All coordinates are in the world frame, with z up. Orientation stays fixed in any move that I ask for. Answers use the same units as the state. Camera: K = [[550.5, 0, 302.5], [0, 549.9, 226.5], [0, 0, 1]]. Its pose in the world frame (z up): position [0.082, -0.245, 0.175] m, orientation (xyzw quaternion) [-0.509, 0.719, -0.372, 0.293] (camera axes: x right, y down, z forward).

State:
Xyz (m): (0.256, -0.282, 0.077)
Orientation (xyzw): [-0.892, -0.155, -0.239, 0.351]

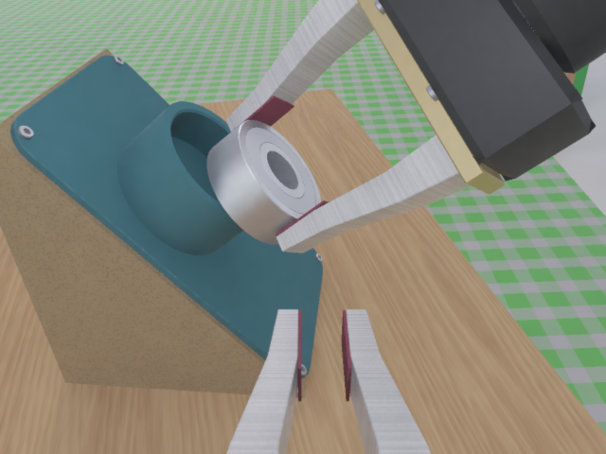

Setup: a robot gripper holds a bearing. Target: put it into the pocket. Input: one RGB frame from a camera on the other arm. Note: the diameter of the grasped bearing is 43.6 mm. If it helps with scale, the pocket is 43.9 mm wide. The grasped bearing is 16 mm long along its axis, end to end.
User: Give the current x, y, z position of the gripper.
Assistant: (0.256, -0.282, 0.077)
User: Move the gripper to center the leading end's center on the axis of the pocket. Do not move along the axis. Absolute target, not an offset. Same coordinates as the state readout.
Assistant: (0.264, -0.274, 0.090)
